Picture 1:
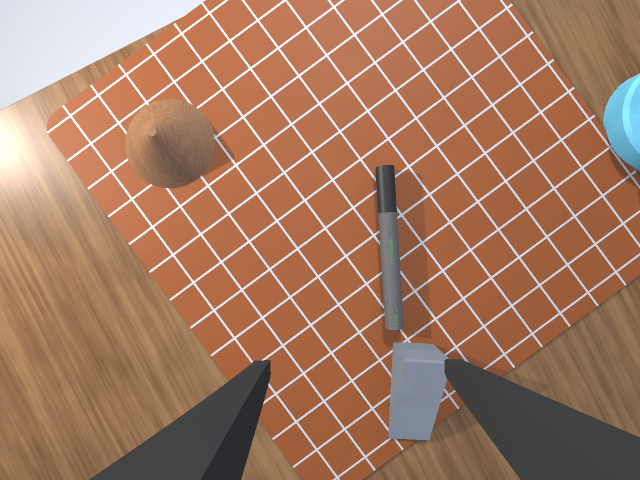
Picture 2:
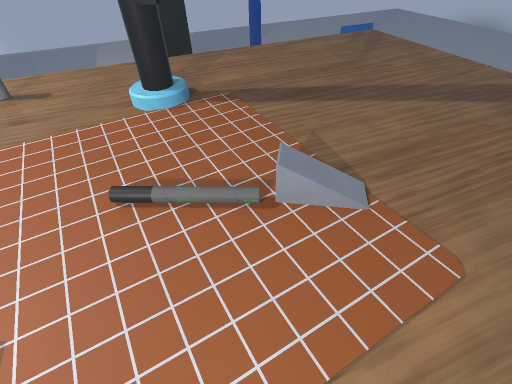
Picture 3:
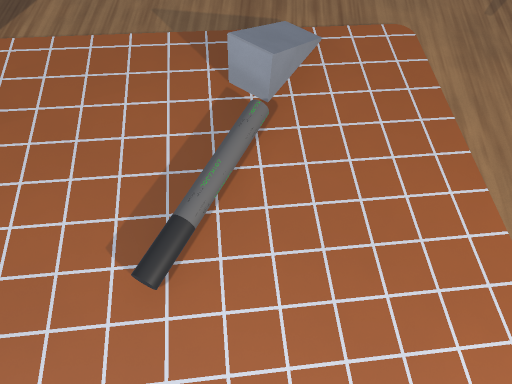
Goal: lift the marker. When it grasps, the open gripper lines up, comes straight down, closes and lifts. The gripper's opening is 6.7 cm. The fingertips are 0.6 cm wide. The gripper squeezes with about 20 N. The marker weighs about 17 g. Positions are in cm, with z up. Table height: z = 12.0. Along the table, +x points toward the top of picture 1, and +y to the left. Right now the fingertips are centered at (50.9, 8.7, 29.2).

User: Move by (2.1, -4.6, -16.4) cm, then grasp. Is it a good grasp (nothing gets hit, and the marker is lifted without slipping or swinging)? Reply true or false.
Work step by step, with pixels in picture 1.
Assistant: Open fingertips: (351, 272) and (428, 272)
Their height above the table: 0.8 cm
Way in: clear.
The fingers overlap it by 0.8 cm from their tips.
Width at the pads: 1.5 cm
Once gripped, the pads press on it head-on.
Weight: about 17 g
Center of mass: (389, 246), 2.2 cm horizontally from the middle of where it's gripped
The pads can hold that.
Answer: true

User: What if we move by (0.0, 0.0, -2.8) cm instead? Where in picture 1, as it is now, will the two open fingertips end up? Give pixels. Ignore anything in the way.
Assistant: (279, 345) and (422, 344)

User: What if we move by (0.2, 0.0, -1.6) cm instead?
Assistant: (276, 349) and (430, 348)

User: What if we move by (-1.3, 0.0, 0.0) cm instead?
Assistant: (270, 400) and (444, 399)

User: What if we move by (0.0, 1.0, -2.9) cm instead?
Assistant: (258, 345) and (400, 344)

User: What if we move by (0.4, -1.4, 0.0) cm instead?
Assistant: (306, 357) and (480, 356)

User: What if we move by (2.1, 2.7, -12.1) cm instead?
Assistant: (258, 277) and (348, 277)

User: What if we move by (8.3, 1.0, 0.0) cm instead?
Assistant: (245, 153) and (419, 152)

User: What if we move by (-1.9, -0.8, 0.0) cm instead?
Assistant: (292, 418) and (465, 416)
